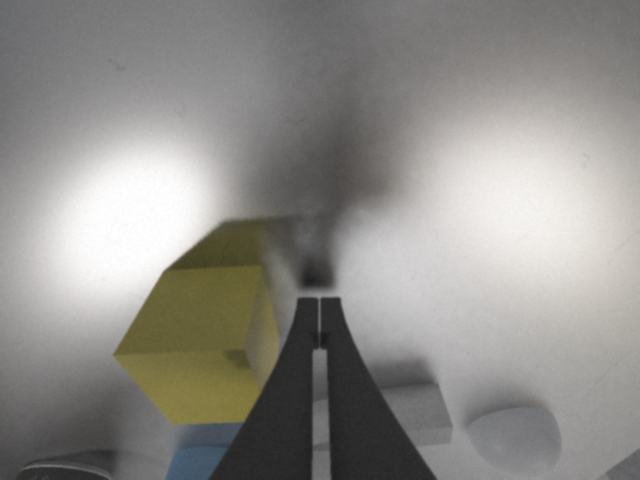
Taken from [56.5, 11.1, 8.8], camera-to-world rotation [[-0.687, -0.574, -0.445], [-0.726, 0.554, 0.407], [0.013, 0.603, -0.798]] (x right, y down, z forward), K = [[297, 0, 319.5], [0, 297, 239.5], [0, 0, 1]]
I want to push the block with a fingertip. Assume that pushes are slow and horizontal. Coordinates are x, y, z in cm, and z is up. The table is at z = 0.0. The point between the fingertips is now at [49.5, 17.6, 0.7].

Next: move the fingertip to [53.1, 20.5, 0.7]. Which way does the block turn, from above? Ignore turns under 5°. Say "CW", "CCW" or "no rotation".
CCW
